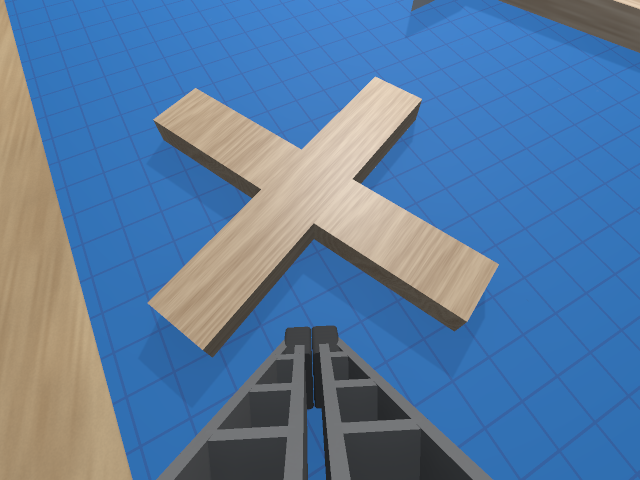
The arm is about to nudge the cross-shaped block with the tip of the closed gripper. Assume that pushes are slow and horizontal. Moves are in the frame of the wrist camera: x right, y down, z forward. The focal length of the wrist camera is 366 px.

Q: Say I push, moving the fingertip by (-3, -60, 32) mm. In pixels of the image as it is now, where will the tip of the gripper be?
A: (308, 198)

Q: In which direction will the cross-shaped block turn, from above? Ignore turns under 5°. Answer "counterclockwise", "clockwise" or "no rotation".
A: no rotation
